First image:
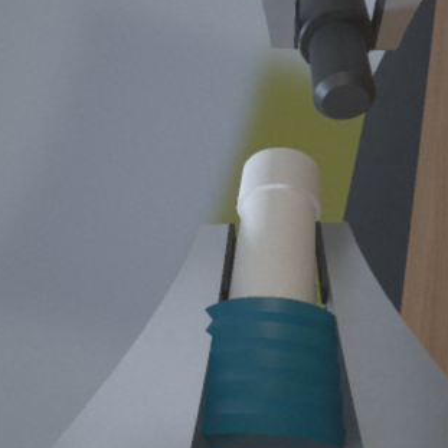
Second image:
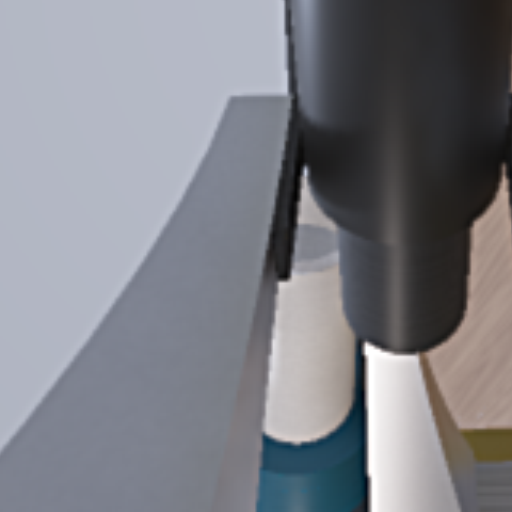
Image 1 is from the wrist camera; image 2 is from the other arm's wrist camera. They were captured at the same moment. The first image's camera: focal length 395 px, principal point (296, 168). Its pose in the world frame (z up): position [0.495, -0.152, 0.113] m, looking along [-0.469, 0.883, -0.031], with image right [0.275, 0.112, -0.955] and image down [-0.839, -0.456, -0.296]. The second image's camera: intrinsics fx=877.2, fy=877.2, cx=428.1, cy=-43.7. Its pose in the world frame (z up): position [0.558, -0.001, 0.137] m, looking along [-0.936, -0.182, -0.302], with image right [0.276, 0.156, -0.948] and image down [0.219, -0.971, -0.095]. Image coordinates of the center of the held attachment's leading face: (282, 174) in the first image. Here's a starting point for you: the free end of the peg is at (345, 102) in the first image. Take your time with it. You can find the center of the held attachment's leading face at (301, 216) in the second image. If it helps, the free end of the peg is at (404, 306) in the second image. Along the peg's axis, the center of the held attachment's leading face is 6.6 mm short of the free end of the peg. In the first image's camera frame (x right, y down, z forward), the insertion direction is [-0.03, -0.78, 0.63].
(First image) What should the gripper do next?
Swing the held attachment's rear end 3 degrees to the right and 5 degrees away from the viewer, pivoting on its leading end. Move the held attachment 17 mm to the right and 17 mm toward the viewer. Then slide it straight on.
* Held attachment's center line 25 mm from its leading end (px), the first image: (275, 259)
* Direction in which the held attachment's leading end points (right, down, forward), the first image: [0.03, -0.72, 0.69]
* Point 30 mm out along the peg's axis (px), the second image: (404, 435)
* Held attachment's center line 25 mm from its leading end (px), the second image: (301, 331)
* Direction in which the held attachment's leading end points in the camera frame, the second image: [0.07, -0.87, -0.49]
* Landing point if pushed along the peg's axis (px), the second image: (298, 184)
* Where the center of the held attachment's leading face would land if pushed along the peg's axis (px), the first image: (281, 155)
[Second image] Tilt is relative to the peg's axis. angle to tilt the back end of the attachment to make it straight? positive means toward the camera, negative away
-4°
